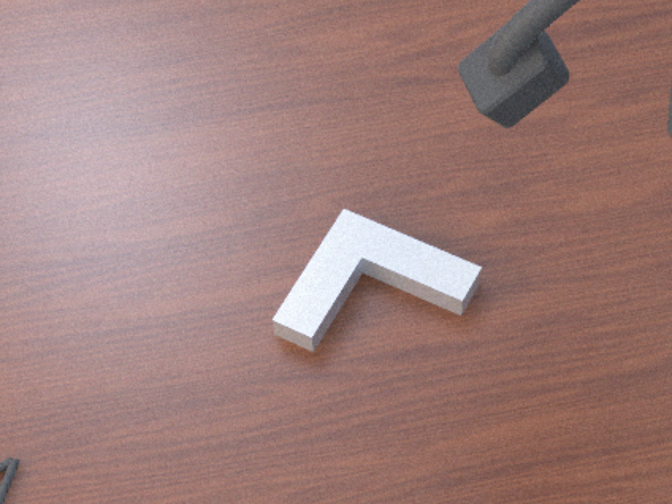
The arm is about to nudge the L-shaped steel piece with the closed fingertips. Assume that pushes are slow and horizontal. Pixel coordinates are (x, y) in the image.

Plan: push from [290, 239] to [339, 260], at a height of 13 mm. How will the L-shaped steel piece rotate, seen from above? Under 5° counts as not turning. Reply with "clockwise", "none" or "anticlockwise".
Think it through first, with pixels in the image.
In the image, it goes mostly right.
The center of mass is at [368, 275].
The push's line passes through the center of mass.
Pushing right, through the center of mass, slides it with almost no turn.
Answer: none
